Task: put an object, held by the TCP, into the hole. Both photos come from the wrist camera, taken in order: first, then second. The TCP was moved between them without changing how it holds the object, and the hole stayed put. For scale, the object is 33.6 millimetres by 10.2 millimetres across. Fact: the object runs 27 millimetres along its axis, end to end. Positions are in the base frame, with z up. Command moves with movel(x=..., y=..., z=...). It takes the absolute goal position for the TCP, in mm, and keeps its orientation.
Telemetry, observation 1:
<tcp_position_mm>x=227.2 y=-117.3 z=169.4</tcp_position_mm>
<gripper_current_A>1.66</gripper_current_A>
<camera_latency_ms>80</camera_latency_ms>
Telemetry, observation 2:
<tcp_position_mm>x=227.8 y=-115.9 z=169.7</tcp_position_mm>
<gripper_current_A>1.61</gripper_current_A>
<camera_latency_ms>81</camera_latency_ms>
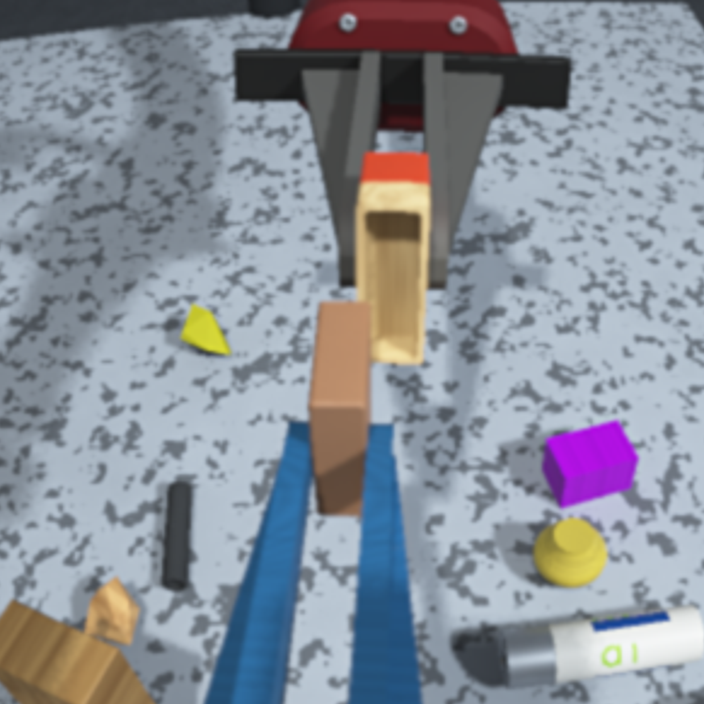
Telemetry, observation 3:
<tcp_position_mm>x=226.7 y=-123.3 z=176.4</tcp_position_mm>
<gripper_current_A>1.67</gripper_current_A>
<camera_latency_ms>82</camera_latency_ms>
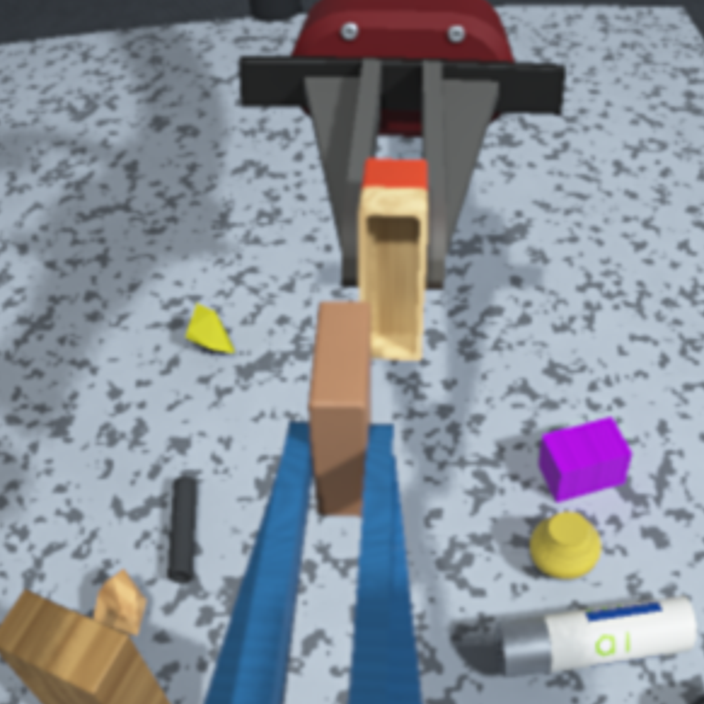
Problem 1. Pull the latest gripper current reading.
1.67 A
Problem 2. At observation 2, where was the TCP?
x=227.8 y=-115.9 z=169.7
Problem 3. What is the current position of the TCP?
x=226.7 y=-123.3 z=176.4
